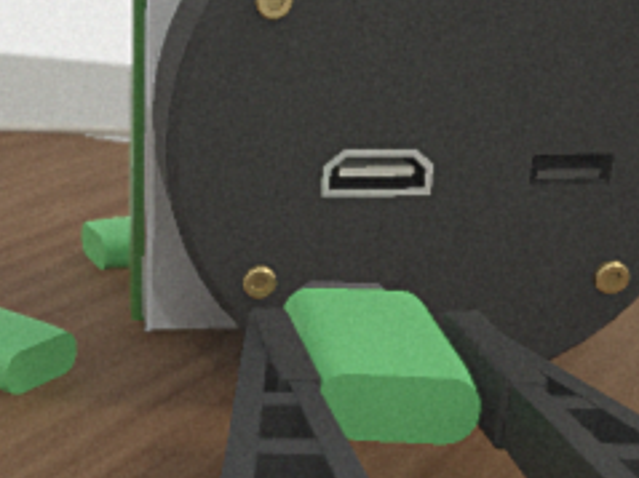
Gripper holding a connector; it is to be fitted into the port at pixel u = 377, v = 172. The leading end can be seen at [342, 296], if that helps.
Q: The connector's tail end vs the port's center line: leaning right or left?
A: left
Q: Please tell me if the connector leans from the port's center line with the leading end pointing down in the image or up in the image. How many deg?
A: 1° down
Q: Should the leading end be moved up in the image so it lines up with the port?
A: yes
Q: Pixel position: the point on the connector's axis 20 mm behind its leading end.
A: [366, 346]
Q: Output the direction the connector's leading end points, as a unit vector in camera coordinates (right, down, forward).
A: [0.10, -0.34, 0.93]
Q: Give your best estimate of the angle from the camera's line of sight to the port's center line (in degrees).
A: 21
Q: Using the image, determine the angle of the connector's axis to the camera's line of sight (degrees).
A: 21
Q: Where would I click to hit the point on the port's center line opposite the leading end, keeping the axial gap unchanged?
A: [406, 199]
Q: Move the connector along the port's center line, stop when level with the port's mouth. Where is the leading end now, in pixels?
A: [319, 262]
